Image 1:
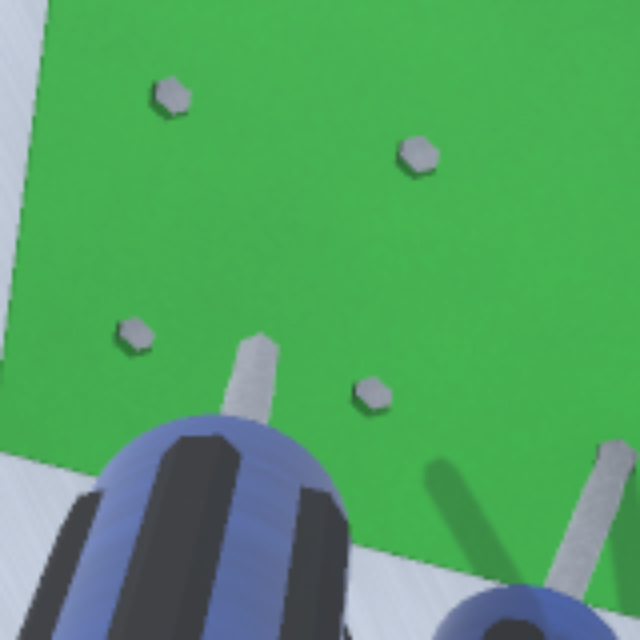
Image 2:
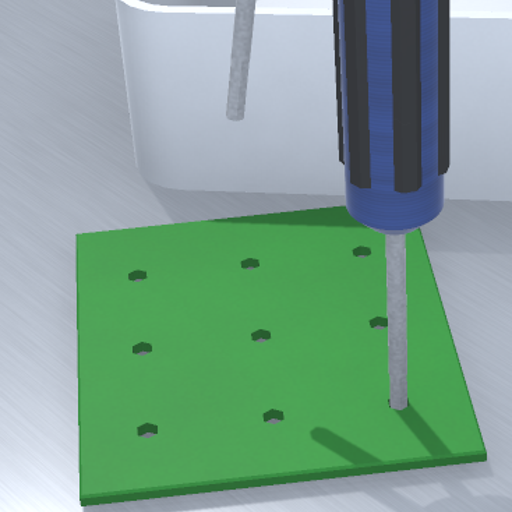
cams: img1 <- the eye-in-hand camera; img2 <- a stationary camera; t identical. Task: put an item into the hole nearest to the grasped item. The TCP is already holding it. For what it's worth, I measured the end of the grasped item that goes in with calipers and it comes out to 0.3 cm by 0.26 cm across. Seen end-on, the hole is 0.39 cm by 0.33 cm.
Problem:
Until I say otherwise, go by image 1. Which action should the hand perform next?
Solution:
Tilt the item's rear end 11° left and 8° down in the image, pivoting on its tip. Roll it 4° clockwise, as seen from its rear end. Move the item 1.4 mm right. Then slide it straight in.
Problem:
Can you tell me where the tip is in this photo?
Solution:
[258, 353]
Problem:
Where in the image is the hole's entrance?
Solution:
[417, 157]
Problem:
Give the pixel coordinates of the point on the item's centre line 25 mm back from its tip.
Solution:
[236, 453]
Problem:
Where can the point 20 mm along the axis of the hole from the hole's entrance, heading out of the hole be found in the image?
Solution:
[360, 240]
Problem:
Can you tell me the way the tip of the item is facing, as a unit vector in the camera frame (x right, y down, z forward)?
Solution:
[0.08, -0.29, 0.95]
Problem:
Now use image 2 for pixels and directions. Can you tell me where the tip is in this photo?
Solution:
[234, 118]
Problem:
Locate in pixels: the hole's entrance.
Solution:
[261, 335]
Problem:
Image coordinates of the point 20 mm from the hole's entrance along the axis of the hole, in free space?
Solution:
[253, 242]
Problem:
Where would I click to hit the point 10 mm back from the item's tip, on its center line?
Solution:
[240, 58]
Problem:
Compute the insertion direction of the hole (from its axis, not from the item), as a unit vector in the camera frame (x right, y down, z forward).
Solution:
[0.06, 0.80, 0.59]
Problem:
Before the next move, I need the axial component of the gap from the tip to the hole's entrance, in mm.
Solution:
44.5
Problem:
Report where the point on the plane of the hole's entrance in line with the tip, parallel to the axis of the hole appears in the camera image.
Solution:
[252, 336]
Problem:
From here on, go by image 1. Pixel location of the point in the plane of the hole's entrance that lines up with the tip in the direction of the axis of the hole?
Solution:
[399, 153]
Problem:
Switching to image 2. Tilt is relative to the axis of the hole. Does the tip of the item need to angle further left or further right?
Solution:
Further right
